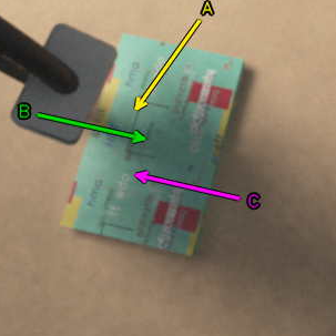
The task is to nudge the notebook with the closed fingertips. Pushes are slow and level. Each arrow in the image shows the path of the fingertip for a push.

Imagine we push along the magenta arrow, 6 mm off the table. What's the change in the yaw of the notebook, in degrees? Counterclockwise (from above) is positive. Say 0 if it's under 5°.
-28

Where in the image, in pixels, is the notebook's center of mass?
(157, 140)
